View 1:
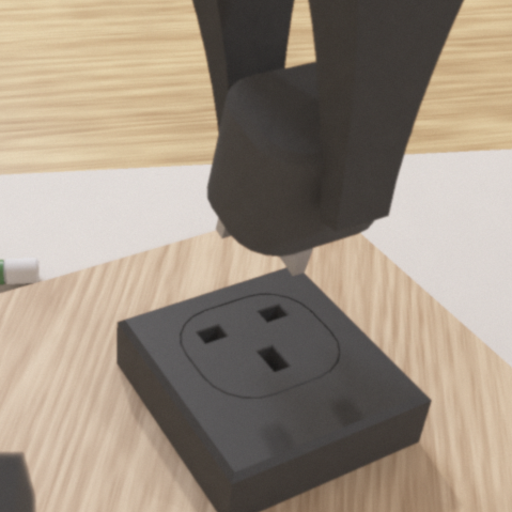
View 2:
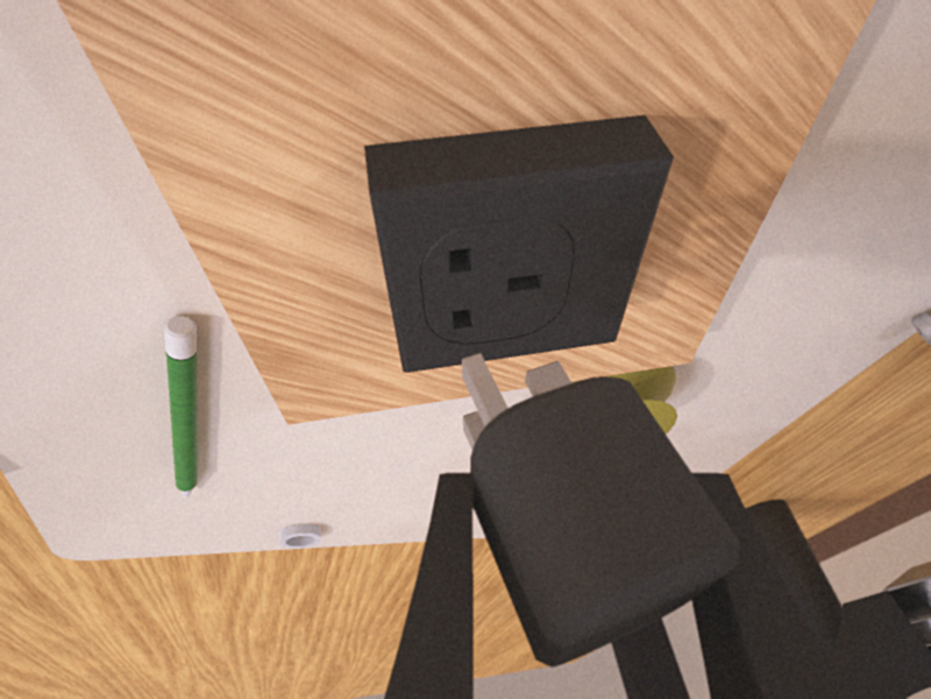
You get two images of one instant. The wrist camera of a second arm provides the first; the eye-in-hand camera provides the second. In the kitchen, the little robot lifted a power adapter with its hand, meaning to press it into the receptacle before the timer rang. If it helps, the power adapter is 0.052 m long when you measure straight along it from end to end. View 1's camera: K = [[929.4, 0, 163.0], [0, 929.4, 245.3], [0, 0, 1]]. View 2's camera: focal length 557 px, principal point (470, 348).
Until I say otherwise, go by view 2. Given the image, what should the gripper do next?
Tilt the power adapter's tail end 11° left and 3° to the near side, pivoting on its tip. Move the power adapter 2.9 mm right and 5.4 mm to the far side. Then slide it straight in.
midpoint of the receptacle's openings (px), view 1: (259, 342)
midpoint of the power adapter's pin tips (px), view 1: (277, 245)
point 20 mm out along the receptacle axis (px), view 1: (266, 291)
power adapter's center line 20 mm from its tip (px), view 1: (293, 196)
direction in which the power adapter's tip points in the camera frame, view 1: [-0.12, 0.66, 0.74]
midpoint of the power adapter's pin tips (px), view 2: (510, 380)
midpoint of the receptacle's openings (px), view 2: (497, 287)
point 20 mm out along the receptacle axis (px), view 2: (514, 347)
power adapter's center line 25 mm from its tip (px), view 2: (562, 478)
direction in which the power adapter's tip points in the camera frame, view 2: [-0.37, -0.74, 0.56]
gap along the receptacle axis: 32.3 mm
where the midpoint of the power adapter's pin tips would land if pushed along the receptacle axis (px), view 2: (483, 277)
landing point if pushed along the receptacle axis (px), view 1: (265, 329)
